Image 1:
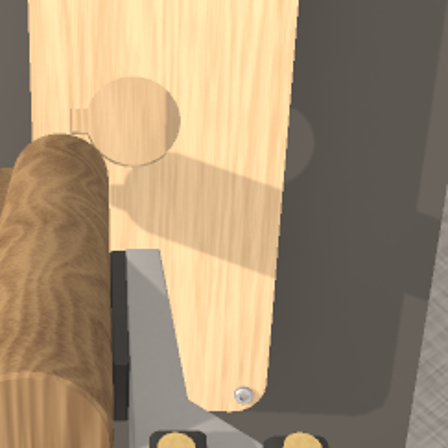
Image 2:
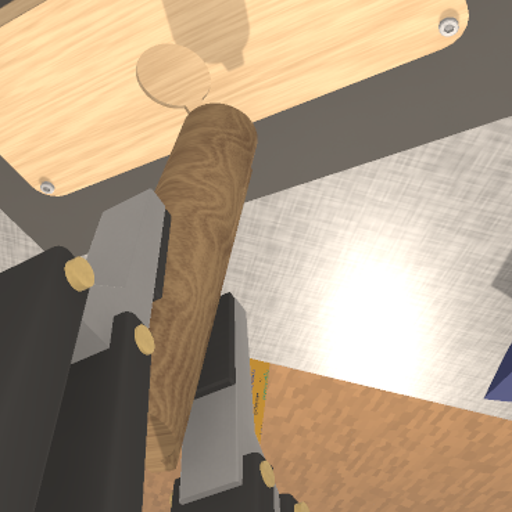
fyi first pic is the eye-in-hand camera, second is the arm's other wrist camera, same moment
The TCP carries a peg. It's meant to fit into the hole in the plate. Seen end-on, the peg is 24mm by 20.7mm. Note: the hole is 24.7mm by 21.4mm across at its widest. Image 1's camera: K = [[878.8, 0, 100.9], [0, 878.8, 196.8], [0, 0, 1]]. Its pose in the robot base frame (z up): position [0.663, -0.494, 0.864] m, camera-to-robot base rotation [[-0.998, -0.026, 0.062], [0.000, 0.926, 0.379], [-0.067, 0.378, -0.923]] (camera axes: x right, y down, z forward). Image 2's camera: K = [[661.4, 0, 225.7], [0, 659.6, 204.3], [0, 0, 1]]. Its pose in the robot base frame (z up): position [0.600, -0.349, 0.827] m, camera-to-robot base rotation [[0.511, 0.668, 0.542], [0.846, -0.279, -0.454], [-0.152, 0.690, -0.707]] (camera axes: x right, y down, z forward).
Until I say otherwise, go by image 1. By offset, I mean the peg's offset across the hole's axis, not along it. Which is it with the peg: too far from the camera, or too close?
Too far from the camera, 11.6 mm.

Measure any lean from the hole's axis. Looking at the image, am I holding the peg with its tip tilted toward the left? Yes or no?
Yes

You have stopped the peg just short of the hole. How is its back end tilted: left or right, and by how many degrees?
Right, 3.8°

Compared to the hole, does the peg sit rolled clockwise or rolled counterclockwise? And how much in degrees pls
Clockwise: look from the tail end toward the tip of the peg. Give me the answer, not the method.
0.0 deg

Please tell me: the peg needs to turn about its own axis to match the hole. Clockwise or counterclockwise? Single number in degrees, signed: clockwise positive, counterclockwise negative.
0.0
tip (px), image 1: [60, 178]
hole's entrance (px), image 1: [132, 122]
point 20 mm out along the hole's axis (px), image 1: [129, 152]
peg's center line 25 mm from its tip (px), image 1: [55, 226]
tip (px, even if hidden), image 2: [220, 134]
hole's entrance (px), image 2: [173, 77]
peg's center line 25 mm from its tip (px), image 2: [200, 192]
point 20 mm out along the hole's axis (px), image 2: [156, 120]
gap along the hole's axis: 13.0 mm
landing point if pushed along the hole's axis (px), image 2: [227, 106]
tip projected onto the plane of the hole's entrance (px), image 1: [66, 158]

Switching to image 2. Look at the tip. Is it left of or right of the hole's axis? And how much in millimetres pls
17.0 mm right

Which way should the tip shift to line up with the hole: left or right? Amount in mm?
17.0 mm left

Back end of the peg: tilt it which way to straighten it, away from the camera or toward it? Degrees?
Away from the camera, 2.7°

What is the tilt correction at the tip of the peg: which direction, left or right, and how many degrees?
Left, 2.7°
